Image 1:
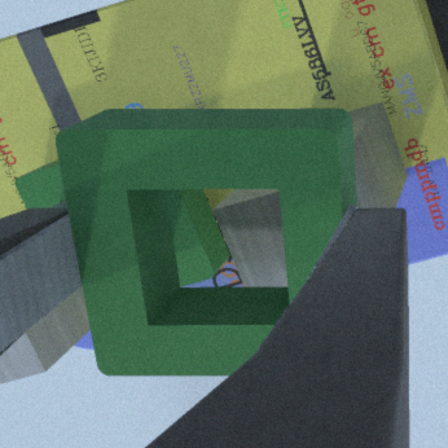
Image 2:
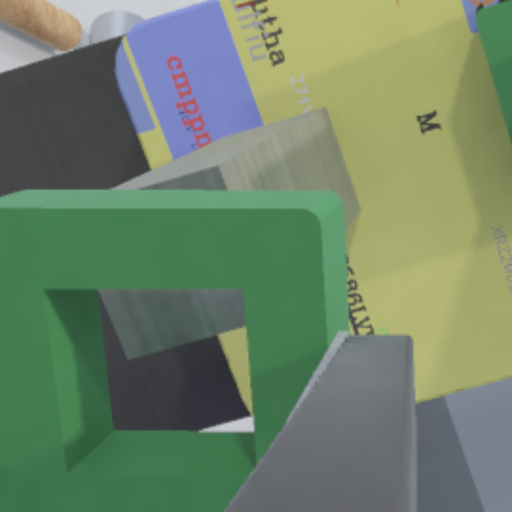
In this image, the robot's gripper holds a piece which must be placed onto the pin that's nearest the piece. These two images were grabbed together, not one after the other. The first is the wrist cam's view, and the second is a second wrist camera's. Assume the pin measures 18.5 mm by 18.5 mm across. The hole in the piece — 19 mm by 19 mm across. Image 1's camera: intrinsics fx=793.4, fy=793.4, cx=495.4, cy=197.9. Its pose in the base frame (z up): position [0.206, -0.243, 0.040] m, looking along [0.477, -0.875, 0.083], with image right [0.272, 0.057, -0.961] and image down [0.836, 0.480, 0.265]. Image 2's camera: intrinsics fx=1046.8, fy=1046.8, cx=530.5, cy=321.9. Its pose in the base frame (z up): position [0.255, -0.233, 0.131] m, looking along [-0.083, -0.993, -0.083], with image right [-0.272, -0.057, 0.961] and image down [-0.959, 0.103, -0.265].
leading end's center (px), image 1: (238, 226)
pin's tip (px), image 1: (289, 248)
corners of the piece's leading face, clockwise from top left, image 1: (97, 108), (352, 107), (365, 333), (135, 334)
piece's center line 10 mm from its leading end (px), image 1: (215, 253)
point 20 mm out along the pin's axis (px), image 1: (252, 302)
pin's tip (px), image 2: (171, 265)
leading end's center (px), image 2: (191, 348)
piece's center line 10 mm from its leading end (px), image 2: (159, 378)
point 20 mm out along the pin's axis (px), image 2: (103, 316)
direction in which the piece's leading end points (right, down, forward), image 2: [0.01, -0.27, 0.96]
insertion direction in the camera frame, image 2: [0.00, -0.30, 0.95]
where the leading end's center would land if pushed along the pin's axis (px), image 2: (216, 322)
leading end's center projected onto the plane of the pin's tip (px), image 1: (257, 206)
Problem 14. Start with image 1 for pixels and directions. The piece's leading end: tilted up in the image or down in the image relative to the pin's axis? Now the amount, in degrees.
up, 2 deg
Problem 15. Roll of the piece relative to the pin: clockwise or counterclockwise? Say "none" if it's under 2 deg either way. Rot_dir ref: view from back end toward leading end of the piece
clockwise
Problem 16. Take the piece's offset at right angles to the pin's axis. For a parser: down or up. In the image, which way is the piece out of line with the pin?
up
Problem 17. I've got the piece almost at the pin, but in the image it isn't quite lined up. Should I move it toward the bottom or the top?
bottom
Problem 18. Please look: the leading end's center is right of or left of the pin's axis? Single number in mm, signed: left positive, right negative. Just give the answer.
+4.5
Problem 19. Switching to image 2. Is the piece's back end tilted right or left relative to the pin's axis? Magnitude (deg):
left, 1 deg
